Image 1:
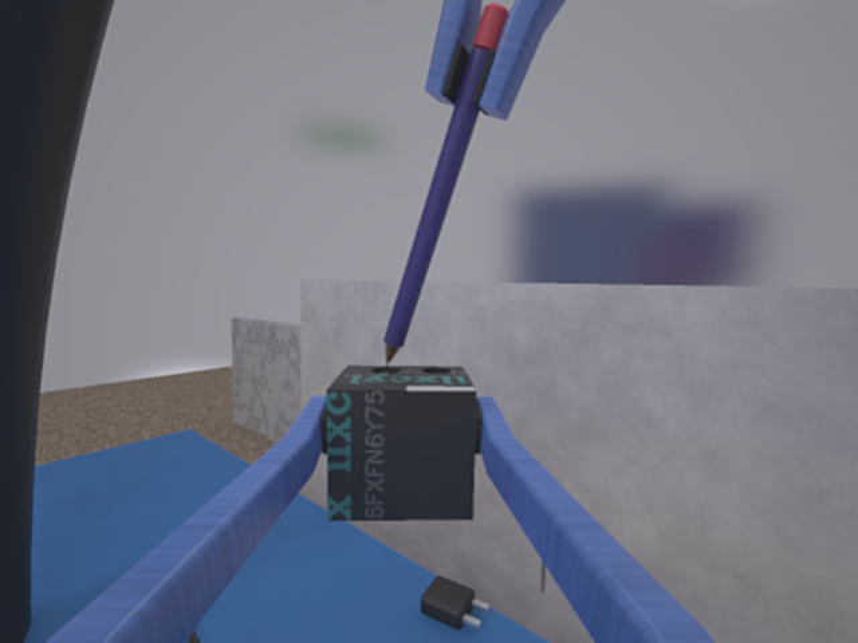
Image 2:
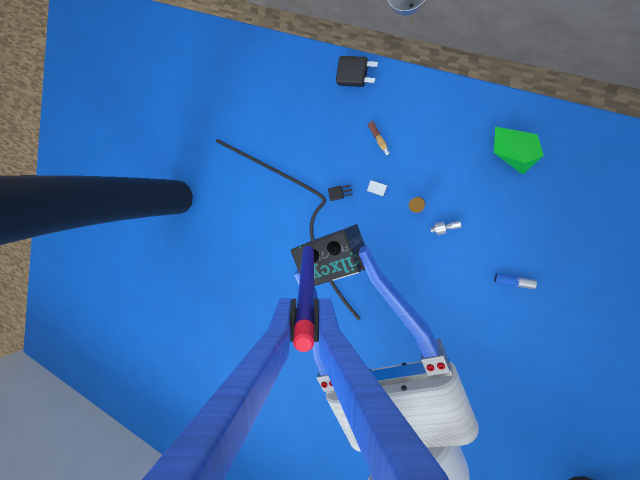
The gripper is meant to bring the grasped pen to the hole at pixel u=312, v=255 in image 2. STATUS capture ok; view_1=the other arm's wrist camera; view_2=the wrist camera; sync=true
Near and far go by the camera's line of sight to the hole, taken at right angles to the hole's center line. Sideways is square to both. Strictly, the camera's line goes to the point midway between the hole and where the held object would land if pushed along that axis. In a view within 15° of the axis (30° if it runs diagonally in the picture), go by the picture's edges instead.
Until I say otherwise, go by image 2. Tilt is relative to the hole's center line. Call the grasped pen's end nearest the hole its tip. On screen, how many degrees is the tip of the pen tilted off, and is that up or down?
16.5°, up
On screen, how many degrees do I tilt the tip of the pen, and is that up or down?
16.5°, down
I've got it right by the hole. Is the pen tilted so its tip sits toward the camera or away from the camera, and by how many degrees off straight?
Tip away from the camera, 15.0°
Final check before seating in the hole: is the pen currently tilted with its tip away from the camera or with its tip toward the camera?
It is tilted with its tip 15.0° away from the camera.
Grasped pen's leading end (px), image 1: [386, 365]
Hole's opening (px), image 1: [386, 370]
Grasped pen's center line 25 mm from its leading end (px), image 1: [405, 306]
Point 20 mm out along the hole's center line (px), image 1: [386, 315]
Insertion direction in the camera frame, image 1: [-0.02, 1.00, 0.09]
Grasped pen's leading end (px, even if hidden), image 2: [308, 246]
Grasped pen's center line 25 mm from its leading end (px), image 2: [307, 258]
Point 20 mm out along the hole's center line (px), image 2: [302, 261]
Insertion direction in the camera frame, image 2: [0.34, -0.15, 0.93]
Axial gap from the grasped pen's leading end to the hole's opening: 0.3 mm
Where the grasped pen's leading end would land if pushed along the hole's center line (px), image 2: [308, 246]
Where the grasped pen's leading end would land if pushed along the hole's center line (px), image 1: [386, 366]
